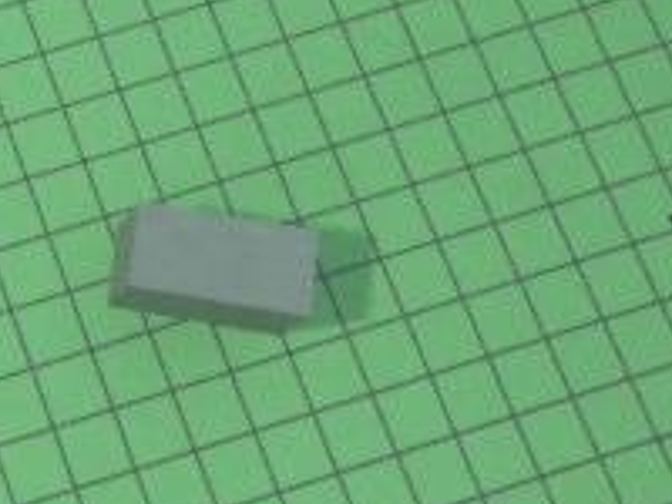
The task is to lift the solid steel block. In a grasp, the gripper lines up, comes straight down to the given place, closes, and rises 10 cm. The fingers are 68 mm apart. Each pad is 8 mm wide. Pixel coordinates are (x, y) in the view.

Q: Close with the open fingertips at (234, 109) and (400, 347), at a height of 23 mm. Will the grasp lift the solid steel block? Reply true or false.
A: false
